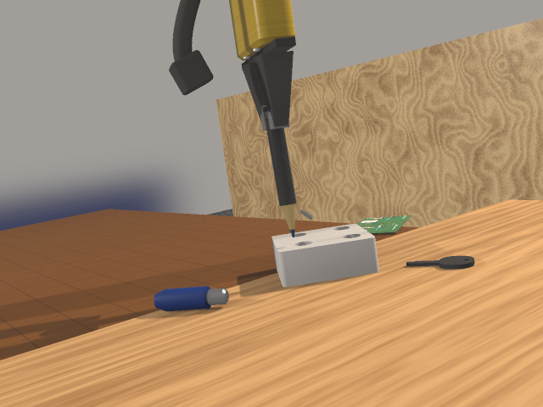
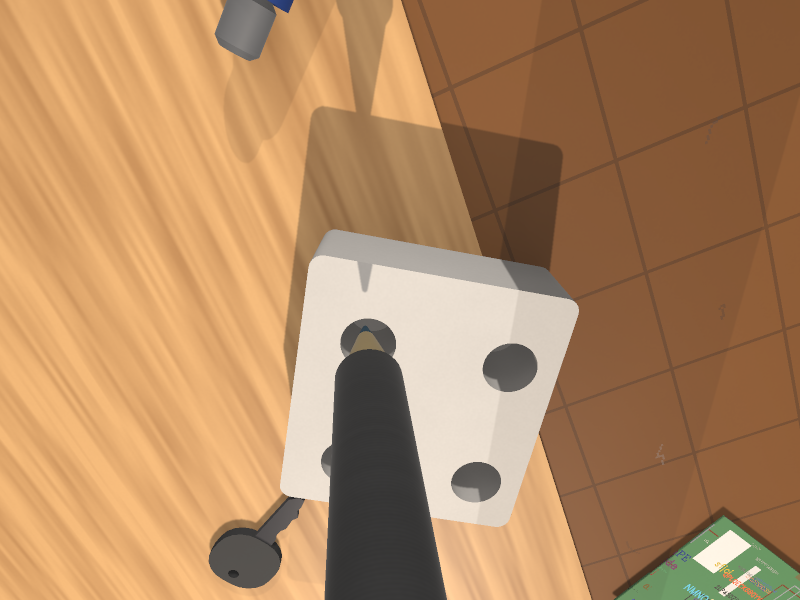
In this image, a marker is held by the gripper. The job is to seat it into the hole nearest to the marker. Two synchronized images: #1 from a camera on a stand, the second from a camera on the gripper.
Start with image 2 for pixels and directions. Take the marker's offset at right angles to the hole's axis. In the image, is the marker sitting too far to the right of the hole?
No
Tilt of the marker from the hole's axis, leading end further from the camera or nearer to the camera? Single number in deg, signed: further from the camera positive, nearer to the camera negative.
+1
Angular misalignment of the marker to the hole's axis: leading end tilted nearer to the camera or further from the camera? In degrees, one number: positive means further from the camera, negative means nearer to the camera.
+1
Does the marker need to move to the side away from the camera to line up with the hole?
Yes
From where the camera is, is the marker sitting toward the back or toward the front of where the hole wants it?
front
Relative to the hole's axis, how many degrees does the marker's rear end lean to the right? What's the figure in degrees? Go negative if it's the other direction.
+5
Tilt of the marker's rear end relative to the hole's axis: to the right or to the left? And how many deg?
right, 5°
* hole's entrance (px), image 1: [303, 243]
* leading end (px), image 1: [293, 237]
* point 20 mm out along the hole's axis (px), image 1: [300, 218]
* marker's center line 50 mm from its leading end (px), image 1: [282, 173]
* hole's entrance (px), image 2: [368, 344]
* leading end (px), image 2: [365, 328]
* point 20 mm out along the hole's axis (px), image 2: [363, 382]
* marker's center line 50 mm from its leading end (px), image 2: [374, 455]
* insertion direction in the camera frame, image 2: [0.00, -0.37, 0.93]
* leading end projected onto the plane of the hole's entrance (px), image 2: [366, 318]
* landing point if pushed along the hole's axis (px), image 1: [294, 245]
